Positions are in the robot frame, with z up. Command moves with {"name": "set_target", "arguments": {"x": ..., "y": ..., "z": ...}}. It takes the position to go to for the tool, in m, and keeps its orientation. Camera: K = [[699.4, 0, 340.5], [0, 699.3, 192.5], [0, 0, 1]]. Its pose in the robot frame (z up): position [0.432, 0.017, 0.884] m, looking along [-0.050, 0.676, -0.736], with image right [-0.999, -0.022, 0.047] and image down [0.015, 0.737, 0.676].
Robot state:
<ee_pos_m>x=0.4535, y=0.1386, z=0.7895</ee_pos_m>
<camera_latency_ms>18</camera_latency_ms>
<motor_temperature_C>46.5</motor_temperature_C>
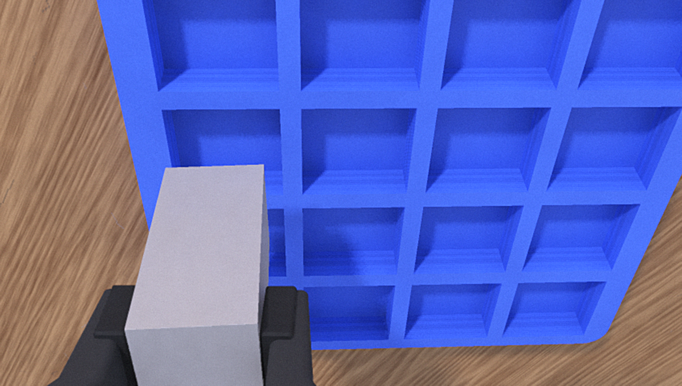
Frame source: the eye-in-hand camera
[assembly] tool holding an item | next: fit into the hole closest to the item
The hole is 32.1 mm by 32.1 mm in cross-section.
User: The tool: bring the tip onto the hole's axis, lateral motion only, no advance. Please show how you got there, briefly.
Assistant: Now at x=0.4535, y=0.1386, z=0.7895
Move by x=0.0003, y=0.0021, z=0.0000
x: 0.4535 + 0.0003 = 0.4538
y: 0.1386 + 0.0021 = 0.1407
z: 0.7895 + 0.0000 = 0.7895
Answer: {"name": "set_target", "arguments": {"x": 0.4538, "y": 0.1407, "z": 0.7895}}

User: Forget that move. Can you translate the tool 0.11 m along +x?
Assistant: {"name": "set_target", "arguments": {"x": 0.5635, "y": 0.1386, "z": 0.7895}}
